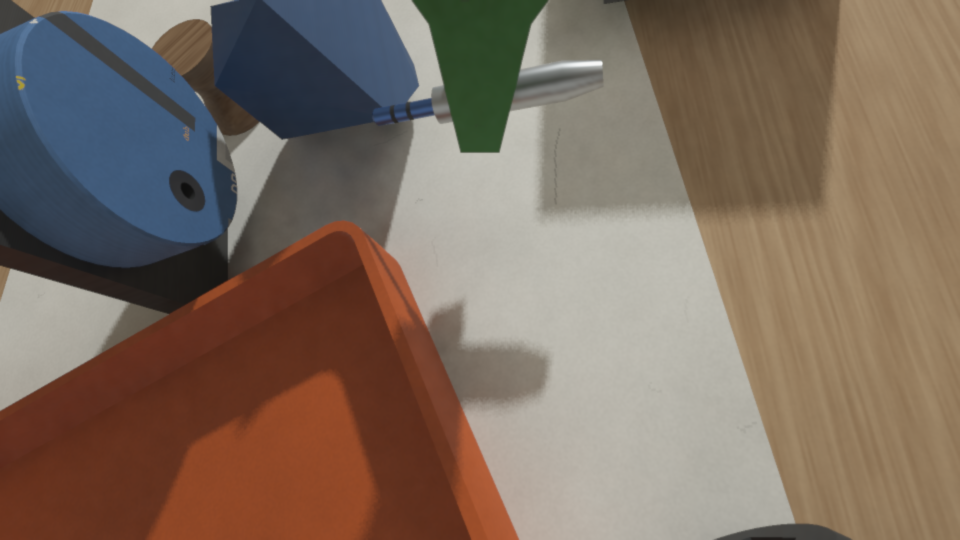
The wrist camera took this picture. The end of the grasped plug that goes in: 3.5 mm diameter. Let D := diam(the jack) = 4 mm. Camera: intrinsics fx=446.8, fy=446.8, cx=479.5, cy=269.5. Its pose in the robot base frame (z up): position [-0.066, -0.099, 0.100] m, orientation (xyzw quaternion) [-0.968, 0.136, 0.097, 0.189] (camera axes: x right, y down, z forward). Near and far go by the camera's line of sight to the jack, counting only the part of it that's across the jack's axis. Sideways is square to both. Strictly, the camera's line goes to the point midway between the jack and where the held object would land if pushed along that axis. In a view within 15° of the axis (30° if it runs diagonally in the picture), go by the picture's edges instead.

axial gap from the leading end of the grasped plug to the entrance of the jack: 46.5 mm
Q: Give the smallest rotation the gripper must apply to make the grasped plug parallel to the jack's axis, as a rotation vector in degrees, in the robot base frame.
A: [0, 1, 13]
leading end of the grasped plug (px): (374, 117)
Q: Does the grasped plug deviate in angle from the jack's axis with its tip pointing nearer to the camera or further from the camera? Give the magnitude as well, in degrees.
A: further, 11°
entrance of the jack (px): (187, 190)
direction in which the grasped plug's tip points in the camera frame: [-0.96, 0.09, 0.25]
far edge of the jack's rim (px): (193, 188)
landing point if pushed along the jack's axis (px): (185, 189)
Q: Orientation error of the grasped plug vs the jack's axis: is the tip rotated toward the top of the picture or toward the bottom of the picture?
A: up
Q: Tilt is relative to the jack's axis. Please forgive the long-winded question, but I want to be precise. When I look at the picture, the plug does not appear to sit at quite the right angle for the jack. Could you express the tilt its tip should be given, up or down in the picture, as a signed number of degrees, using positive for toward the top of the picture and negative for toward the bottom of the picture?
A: -8°
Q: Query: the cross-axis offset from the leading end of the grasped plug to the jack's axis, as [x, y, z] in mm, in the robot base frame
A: [0.0, 0.0, -0.6]
